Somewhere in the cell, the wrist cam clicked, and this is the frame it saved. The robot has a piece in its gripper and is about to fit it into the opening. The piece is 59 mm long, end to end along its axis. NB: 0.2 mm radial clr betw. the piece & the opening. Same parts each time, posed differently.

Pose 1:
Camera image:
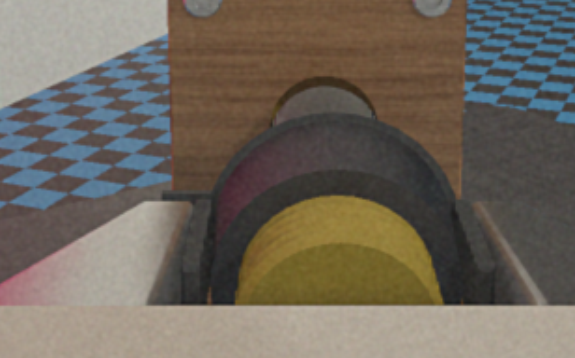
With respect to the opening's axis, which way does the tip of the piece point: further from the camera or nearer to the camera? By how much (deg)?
0°

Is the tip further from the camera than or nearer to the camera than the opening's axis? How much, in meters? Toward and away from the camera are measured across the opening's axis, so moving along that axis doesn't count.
0.0000 m

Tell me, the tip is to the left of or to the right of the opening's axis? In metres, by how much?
0.0000 m
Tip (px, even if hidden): (324, 132)
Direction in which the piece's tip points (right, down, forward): [0.00, -0.21, 0.98]
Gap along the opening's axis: 0.0018 m

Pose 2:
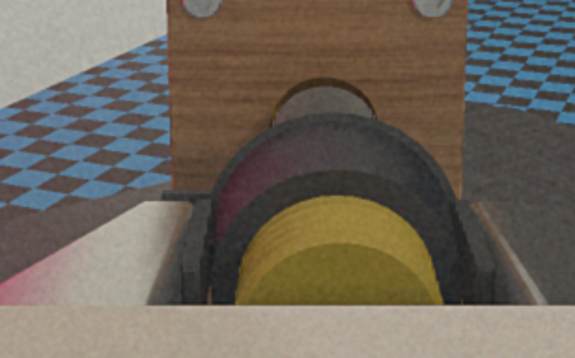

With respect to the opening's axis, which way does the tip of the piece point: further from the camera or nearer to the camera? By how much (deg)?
0°

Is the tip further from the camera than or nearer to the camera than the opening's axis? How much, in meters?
0.0000 m

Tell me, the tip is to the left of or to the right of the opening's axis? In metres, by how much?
0.0000 m
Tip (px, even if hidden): (324, 132)
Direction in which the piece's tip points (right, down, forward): [0.00, -0.21, 0.98]
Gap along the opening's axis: 0.0011 m

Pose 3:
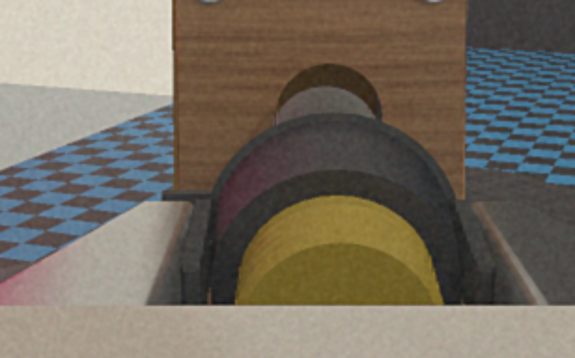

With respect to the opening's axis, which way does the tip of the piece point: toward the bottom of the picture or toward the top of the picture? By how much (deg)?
6° up

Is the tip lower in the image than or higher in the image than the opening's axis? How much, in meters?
0.0016 m lower

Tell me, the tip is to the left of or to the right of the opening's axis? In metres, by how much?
0.0009 m left
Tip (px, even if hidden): (324, 132)
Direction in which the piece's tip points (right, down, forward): [0.00, -0.21, 0.98]

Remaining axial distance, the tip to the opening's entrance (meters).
Can't tell exactly from nearly end-on: probably 0.0000 to 0.0110 m. A look from the side would settle it.

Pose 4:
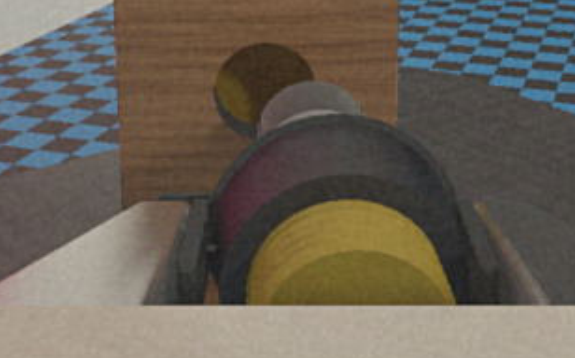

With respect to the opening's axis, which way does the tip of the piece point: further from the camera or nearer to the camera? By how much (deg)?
0°

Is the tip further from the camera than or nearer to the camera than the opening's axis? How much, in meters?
0.0027 m further

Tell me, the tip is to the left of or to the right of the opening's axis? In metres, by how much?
0.0062 m right
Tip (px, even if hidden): (310, 125)
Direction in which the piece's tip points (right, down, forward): [-0.06, -0.24, 0.97]
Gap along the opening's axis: 0.0105 m

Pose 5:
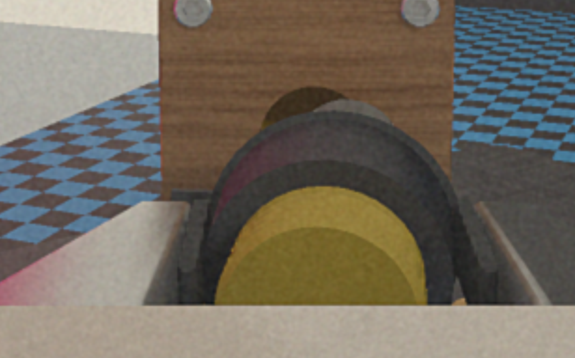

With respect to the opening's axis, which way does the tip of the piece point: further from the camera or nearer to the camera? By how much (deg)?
1° further

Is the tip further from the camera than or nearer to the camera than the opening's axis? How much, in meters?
0.0012 m further

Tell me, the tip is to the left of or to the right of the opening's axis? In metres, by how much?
0.0051 m right
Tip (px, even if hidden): (348, 146)
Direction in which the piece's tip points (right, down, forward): [0.10, -0.15, 0.98]
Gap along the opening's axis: 0.0021 m

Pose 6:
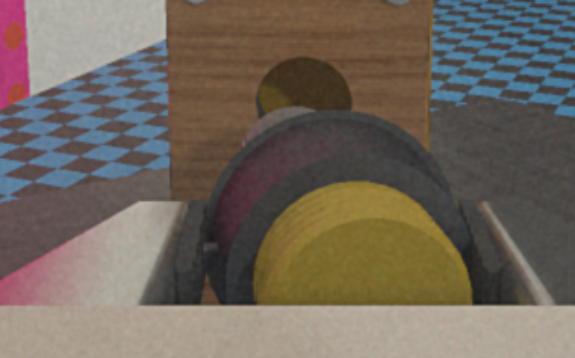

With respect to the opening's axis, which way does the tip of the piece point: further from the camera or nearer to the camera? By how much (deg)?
6° further

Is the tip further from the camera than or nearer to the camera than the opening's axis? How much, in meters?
0.0011 m further

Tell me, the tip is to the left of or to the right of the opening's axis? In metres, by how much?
0.0013 m left
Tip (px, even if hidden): (290, 154)
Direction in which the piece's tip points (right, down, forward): [-0.14, -0.12, 0.98]
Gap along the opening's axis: 0.0227 m

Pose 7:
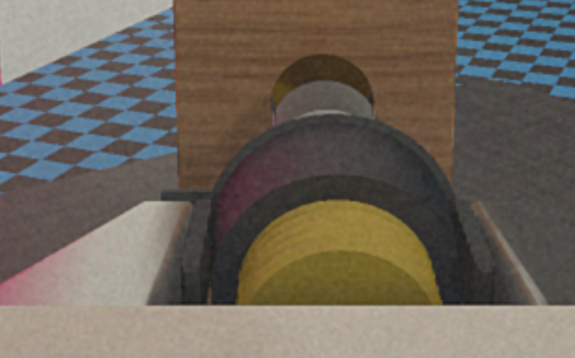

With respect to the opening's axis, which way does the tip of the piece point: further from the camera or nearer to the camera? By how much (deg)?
0°

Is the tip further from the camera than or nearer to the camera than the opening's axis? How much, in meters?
0.0000 m

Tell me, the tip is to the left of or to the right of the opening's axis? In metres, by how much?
0.0000 m
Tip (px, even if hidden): (323, 125)
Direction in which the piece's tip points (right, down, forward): [0.00, -0.24, 0.97]
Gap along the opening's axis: 0.0102 m

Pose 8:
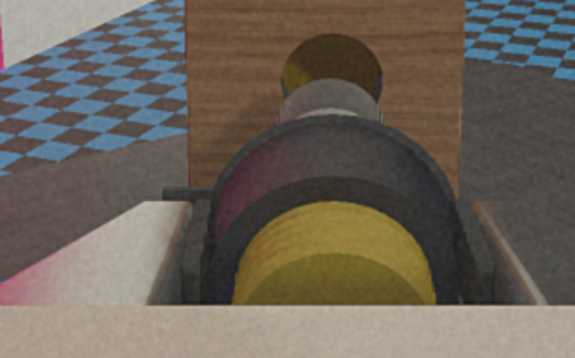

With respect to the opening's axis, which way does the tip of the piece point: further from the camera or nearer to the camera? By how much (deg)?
0°

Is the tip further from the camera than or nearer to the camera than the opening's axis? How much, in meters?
0.0020 m further

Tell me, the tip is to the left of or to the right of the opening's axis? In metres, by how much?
0.0010 m left
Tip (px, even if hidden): (329, 123)
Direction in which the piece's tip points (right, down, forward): [0.02, -0.25, 0.97]
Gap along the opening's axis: 0.0130 m
